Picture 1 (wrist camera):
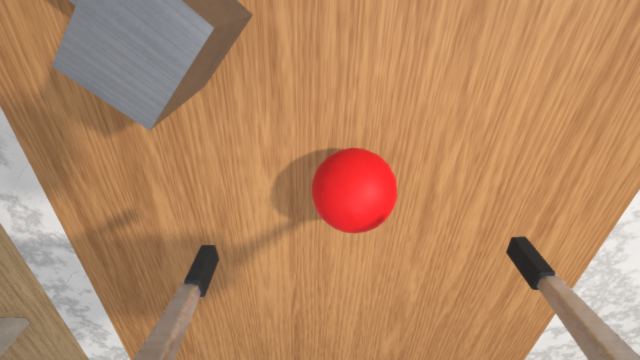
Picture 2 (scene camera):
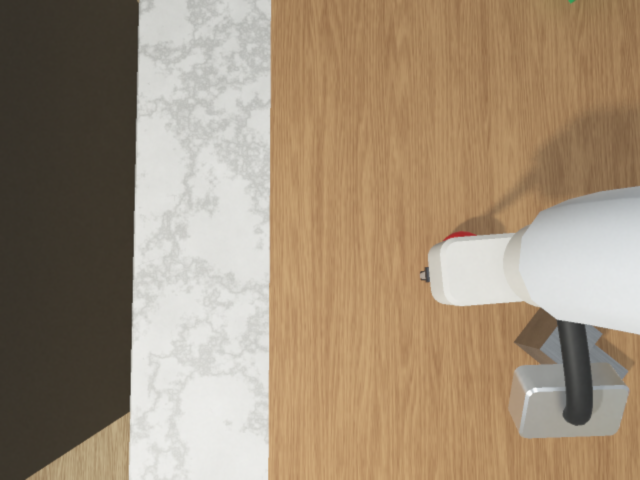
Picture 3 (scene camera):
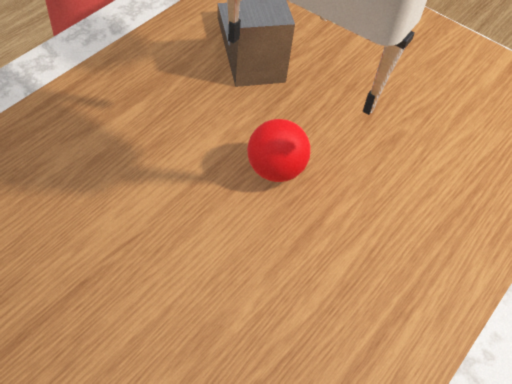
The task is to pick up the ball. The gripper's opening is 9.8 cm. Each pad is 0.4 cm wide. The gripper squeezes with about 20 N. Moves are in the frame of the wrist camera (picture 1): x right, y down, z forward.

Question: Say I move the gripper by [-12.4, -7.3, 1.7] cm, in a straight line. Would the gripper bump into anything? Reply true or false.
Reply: true

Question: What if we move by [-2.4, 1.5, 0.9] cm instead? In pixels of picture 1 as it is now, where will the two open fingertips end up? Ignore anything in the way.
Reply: [162, 285] and [427, 279]

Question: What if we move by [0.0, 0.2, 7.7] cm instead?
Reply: [260, 225] and [427, 220]

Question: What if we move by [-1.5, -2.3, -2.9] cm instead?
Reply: [119, 185] and [517, 172]

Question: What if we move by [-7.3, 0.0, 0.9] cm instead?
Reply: [30, 246] and [292, 239]

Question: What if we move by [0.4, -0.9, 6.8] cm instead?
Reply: [265, 207] and [440, 202]

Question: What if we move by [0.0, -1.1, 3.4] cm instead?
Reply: [242, 209] and [461, 202]

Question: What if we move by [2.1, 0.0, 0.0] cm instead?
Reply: [277, 251] and [569, 244]

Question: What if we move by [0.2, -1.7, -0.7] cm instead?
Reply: [215, 203] and [526, 193]
